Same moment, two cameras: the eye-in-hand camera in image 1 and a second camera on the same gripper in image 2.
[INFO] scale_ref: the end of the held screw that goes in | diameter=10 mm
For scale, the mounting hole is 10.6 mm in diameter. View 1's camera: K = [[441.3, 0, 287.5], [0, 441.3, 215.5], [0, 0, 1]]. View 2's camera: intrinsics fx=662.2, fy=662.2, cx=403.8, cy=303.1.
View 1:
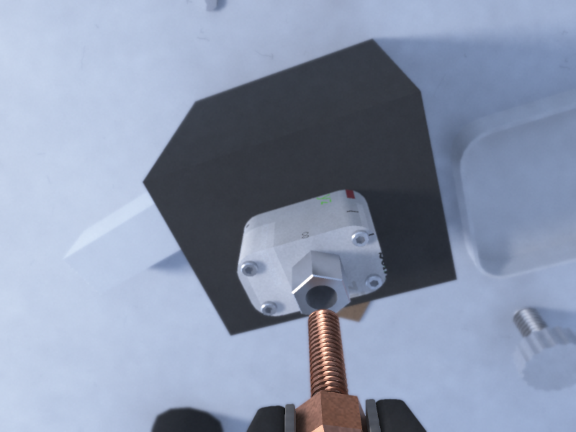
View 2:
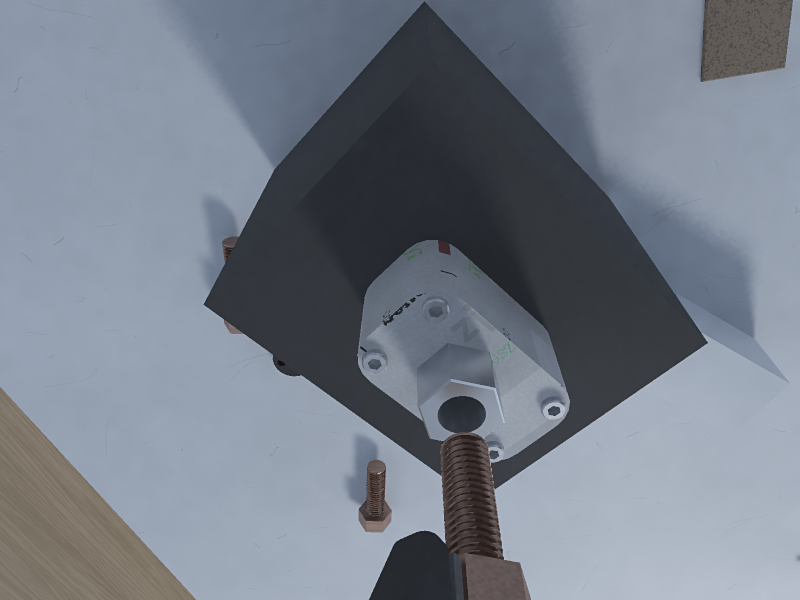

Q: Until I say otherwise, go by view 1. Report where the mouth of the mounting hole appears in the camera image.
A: [321, 297]
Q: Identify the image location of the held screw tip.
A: [323, 320]
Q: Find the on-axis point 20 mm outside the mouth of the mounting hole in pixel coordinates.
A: [325, 344]
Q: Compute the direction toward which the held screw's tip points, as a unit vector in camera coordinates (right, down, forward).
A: [0.01, -0.51, 0.86]
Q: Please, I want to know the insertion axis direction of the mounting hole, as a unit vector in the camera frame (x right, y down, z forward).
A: [0.01, -0.51, 0.86]
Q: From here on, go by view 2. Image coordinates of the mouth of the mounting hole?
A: [461, 415]
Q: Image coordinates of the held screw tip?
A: [464, 448]
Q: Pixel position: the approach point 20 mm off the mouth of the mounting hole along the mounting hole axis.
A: [468, 484]
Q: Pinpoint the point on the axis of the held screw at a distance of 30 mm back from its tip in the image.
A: [476, 577]
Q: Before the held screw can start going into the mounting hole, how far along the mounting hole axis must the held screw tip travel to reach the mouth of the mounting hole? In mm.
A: 10 mm
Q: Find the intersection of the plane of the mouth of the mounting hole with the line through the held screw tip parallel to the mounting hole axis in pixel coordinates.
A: [461, 415]
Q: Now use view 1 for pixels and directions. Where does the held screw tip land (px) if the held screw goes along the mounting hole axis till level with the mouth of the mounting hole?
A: [321, 297]
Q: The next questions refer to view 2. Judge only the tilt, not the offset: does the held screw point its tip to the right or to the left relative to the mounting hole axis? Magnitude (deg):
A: 0 deg
